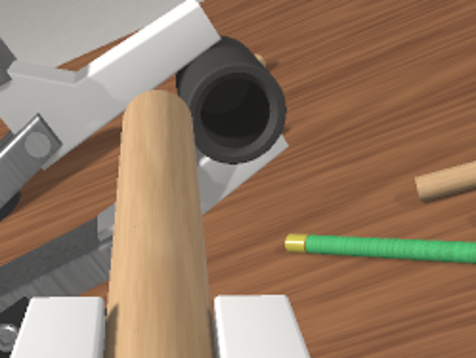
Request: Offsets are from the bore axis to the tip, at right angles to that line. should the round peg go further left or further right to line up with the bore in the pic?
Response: further right
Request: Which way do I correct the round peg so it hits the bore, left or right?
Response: right
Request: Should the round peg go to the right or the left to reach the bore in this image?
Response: The right
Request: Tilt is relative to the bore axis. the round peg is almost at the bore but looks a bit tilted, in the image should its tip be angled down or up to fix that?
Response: its tip should be angled down.
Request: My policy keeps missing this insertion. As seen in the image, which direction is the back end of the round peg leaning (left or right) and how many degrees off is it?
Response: Left, 2 degrees
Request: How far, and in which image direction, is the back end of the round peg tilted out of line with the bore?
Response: 2° to the left
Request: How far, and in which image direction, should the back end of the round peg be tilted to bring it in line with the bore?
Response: 2° to the right
